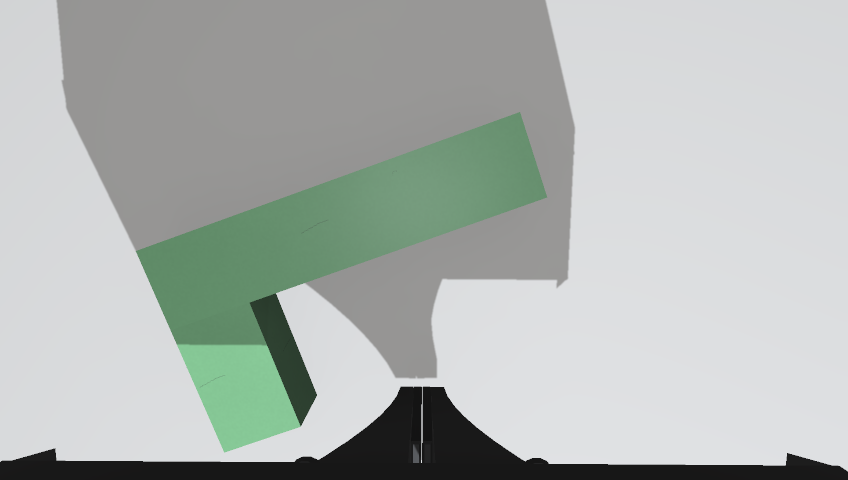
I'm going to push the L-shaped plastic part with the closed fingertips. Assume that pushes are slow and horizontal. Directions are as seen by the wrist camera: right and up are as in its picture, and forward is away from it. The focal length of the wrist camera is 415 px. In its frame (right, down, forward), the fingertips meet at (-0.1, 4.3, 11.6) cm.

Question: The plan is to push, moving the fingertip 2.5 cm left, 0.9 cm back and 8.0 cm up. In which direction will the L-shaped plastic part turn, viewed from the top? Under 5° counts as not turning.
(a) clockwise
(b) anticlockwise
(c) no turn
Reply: b
